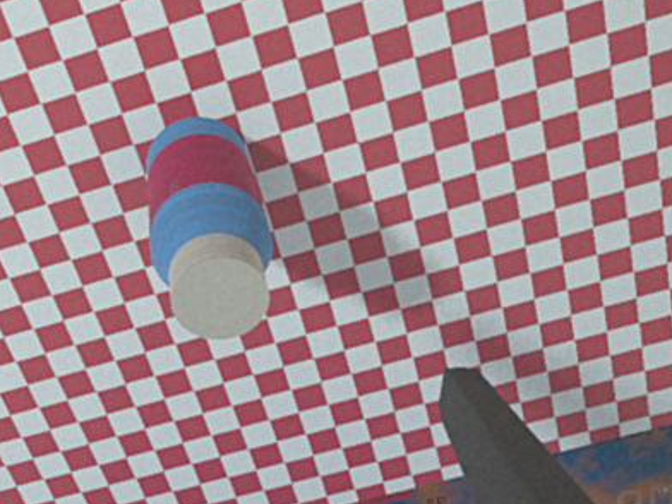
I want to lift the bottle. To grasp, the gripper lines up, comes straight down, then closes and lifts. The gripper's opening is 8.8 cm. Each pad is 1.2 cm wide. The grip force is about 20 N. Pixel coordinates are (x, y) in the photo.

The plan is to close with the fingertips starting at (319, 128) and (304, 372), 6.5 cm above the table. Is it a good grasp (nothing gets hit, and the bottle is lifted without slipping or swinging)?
No.
